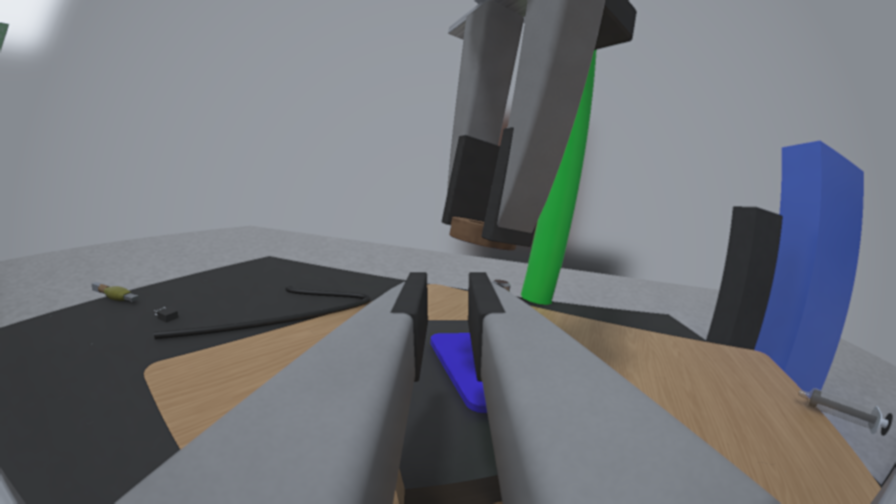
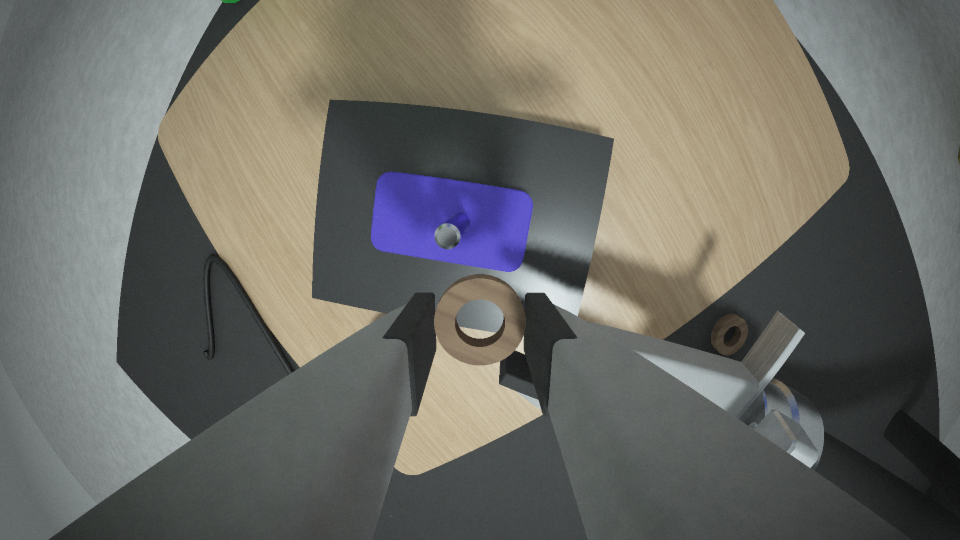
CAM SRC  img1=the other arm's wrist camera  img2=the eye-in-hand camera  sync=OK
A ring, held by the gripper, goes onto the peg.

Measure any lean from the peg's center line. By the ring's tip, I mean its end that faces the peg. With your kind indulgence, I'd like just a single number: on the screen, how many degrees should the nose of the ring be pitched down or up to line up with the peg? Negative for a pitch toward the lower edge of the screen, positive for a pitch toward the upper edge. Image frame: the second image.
+4°
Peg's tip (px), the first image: (501, 281)
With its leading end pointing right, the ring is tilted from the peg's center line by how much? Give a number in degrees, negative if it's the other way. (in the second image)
-3
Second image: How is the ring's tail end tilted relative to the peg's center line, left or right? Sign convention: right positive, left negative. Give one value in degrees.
3
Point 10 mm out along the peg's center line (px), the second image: (442, 241)
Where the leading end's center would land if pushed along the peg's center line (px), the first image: (476, 290)
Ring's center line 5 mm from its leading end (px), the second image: (479, 321)
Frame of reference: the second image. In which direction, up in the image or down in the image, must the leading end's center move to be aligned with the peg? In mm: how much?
21.8 mm up
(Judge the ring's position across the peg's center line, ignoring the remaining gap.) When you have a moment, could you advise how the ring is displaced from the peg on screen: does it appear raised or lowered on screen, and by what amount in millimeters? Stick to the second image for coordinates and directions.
Lowered, 21.8 mm
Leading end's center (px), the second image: (479, 316)
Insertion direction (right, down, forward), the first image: [-0.11, 0.98, 0.15]
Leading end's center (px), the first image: (482, 242)
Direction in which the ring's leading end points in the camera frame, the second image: [0.00, -0.17, 0.99]
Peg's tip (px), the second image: (446, 236)
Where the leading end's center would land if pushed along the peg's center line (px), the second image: (482, 296)
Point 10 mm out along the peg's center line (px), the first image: (504, 260)
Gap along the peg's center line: 19.8 mm
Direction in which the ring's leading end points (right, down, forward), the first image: [-0.20, 0.97, 0.16]
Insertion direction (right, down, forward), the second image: [0.05, -0.24, 0.97]
